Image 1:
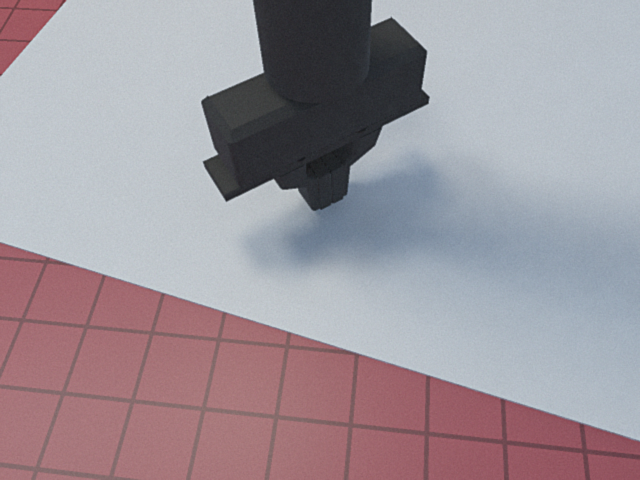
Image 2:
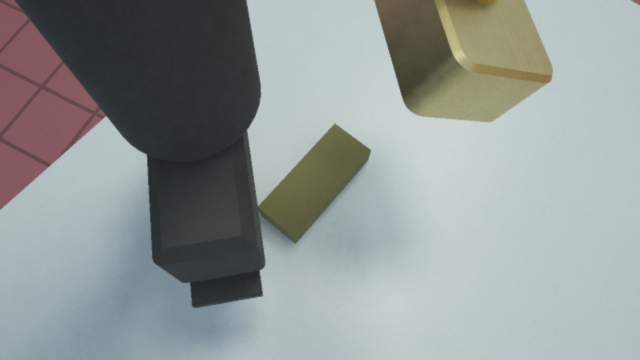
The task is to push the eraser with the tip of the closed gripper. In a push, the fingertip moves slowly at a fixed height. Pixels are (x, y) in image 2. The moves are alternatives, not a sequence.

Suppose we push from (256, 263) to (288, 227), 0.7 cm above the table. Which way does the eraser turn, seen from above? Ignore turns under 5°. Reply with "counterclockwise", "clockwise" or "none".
none

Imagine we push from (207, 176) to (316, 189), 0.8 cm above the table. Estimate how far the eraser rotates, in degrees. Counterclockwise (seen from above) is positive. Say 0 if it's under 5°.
49

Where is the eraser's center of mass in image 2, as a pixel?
(315, 182)
